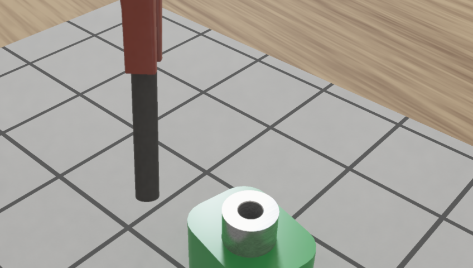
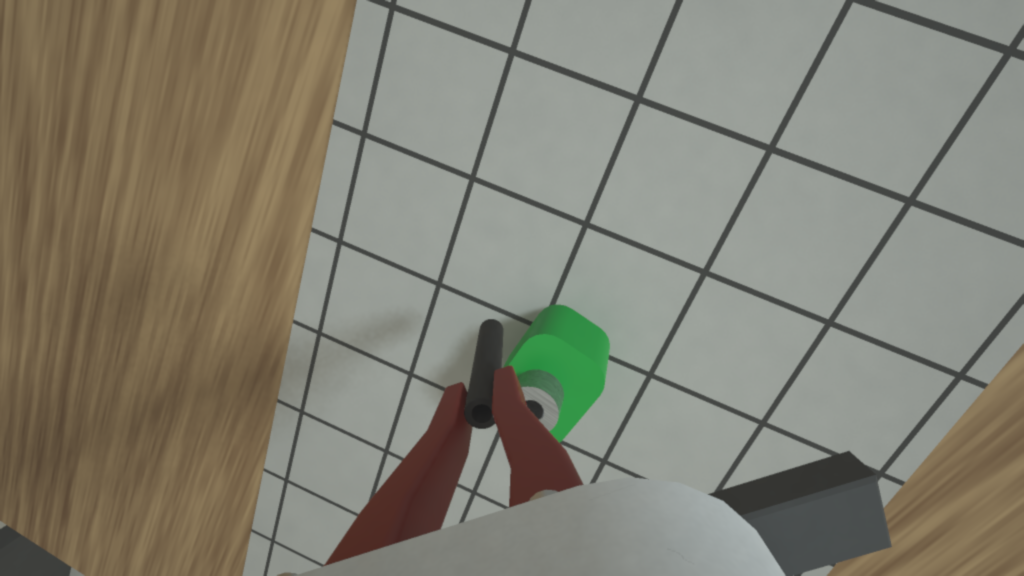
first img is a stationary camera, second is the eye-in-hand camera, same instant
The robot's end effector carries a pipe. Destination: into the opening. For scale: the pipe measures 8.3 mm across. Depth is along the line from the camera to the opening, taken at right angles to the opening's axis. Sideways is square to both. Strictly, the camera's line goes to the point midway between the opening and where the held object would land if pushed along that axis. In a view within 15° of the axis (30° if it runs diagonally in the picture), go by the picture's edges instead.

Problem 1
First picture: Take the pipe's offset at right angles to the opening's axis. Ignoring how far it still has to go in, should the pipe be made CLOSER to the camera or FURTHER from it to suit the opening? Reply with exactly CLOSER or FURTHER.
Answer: CLOSER
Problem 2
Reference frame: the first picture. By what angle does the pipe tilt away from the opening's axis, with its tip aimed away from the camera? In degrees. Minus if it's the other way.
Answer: -14
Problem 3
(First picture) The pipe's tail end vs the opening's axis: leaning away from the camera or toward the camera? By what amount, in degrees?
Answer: away, 14 degrees
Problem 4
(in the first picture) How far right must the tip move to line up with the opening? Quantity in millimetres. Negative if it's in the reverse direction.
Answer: 36.3
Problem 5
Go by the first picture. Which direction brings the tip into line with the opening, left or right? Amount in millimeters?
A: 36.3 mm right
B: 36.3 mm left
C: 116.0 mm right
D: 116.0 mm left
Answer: A
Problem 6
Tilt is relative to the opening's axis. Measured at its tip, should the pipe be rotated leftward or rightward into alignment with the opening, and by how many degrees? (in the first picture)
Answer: Rightward, 2°
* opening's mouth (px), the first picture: (250, 209)
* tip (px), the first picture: (147, 196)
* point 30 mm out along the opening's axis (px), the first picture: (253, 144)
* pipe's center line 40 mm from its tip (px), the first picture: (144, 87)
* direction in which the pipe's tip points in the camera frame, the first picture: [-0.03, 0.92, 0.40]
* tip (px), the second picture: (491, 330)
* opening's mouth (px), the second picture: (531, 411)
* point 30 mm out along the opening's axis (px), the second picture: (512, 461)
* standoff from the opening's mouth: 5.8 mm
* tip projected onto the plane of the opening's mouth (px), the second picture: (495, 323)
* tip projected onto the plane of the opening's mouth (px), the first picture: (148, 208)
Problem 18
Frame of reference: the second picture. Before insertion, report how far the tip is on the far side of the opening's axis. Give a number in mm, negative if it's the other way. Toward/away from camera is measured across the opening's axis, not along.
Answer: -25.8
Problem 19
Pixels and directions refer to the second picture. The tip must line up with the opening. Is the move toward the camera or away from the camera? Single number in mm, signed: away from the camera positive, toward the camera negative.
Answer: 25.8
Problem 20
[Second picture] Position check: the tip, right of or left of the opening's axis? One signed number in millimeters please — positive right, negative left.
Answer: -25.6
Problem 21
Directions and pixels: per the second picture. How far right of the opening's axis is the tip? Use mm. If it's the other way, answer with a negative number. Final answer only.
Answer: -25.6
